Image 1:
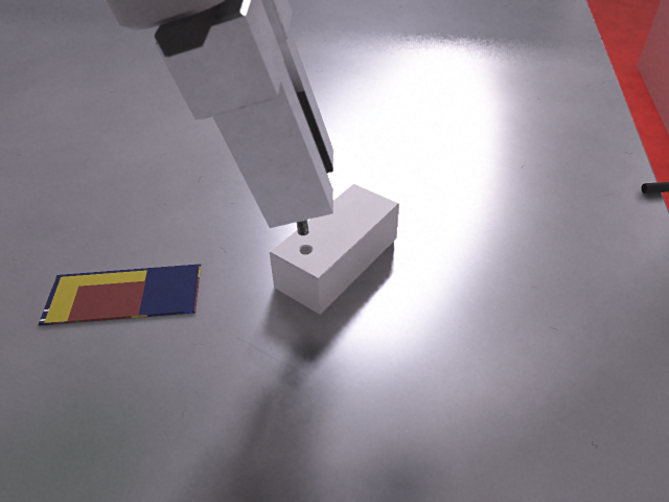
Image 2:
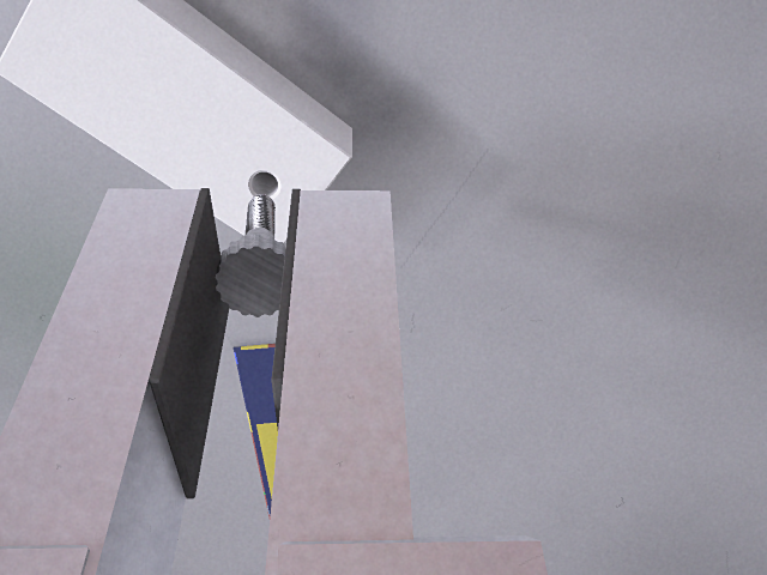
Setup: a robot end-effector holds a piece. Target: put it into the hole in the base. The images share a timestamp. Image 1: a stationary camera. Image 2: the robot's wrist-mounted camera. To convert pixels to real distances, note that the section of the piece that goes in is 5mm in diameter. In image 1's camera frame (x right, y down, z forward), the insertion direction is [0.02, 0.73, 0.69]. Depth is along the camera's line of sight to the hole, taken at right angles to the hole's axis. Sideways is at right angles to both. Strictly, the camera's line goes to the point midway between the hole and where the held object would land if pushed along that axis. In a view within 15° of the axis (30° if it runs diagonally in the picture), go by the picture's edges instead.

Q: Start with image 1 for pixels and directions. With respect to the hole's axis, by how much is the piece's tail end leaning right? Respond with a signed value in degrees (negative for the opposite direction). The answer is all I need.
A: -2
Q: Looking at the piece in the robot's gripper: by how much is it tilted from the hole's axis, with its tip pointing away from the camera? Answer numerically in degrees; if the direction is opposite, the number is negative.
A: 5
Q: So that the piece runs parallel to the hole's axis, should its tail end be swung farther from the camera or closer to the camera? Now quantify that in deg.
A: 5° farther
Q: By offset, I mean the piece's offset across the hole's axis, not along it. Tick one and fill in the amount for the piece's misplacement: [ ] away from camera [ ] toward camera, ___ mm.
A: Toward camera, 0.6 mm
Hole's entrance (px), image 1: (305, 249)
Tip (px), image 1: (303, 231)
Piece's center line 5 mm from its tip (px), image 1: (302, 223)
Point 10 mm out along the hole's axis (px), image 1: (304, 232)
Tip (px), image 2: (261, 206)
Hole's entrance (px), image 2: (264, 185)
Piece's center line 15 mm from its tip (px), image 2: (259, 241)
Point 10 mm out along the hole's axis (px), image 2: (258, 203)
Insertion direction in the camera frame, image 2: [-0.04, -0.46, 0.89]
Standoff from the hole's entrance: 10.7 mm
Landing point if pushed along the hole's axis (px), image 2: (267, 186)
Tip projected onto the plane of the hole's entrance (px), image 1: (305, 250)
